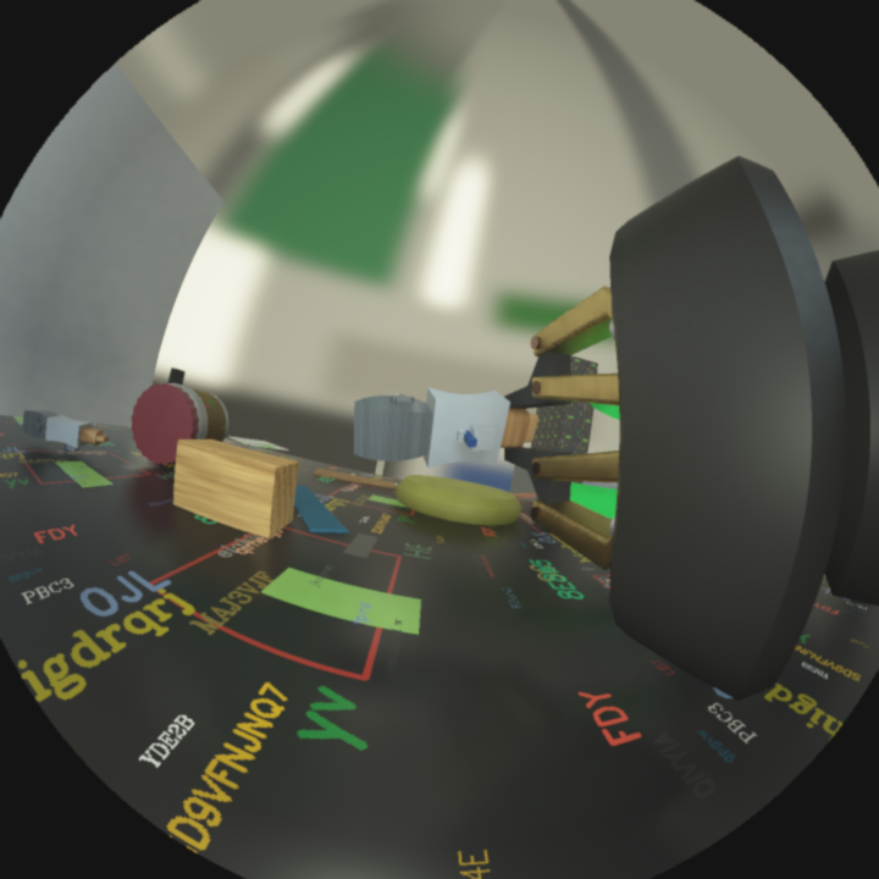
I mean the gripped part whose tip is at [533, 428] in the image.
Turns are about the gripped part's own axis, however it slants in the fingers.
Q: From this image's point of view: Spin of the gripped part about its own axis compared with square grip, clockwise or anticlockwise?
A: clockwise
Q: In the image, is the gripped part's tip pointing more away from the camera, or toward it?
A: away
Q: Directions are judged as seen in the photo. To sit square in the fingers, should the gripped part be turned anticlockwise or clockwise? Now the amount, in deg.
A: anticlockwise, 25°
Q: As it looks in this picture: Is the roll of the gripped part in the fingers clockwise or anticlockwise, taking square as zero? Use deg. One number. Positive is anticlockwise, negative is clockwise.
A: -25
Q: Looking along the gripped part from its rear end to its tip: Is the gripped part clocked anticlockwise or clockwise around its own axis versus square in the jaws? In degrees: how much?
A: clockwise, 25°
